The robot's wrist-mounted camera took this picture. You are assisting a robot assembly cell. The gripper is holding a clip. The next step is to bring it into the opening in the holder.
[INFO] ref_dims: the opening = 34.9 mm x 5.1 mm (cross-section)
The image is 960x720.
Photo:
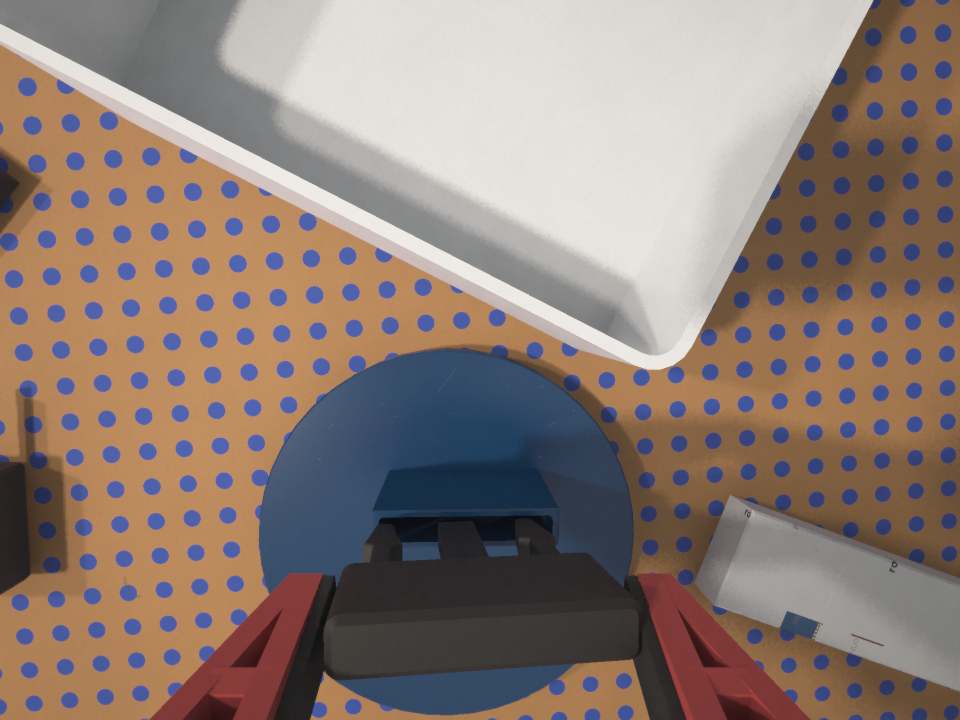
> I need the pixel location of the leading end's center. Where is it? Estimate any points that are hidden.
(455, 532)
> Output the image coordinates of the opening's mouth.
(466, 528)
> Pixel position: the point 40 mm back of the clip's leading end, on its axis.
(480, 611)
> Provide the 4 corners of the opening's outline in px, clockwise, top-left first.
(378, 517), (552, 515), (552, 540), (378, 542)
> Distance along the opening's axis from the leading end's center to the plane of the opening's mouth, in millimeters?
1.7 mm
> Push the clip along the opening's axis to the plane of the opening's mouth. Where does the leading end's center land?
(455, 529)
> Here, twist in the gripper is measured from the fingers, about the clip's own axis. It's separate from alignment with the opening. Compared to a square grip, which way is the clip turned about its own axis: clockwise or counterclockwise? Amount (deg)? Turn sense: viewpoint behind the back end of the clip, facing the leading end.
counterclockwise, 0.5°
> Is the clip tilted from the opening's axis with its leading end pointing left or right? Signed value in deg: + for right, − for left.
-5.0
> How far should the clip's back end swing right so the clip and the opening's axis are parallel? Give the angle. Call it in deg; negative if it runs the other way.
-5.0
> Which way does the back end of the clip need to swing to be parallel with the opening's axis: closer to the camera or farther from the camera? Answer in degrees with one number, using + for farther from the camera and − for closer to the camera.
5.6
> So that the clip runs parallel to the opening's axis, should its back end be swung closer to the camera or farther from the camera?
farther
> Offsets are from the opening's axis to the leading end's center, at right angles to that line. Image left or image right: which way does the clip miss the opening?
Image left
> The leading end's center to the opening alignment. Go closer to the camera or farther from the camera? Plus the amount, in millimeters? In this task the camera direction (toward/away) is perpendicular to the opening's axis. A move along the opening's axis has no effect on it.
closer, 0.1 mm
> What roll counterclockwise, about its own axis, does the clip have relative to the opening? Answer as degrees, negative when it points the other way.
0.0
